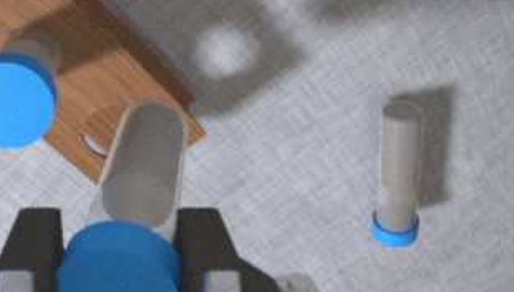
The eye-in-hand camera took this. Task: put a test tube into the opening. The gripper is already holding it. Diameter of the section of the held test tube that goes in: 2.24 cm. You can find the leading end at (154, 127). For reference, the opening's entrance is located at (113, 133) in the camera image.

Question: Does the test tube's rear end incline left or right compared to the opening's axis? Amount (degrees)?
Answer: 10° left
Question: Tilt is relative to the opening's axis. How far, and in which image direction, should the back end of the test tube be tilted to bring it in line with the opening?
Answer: 10° to the right
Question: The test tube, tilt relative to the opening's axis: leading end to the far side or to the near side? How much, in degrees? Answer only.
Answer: 1° to the near side
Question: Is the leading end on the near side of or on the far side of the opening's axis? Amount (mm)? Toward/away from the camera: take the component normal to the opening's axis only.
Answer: 13 mm to the near side
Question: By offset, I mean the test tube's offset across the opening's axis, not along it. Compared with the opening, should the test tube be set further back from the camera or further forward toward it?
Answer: Further back
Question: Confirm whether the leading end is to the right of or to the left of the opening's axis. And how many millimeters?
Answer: 14 mm right
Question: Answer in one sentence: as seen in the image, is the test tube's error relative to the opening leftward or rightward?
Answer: Its error is rightward.
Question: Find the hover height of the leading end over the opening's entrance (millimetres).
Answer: 21
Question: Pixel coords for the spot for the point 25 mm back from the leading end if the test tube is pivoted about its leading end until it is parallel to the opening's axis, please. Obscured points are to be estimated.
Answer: (159, 167)
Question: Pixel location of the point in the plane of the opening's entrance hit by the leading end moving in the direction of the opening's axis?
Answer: (151, 101)
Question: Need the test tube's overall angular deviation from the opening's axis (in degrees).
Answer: 10
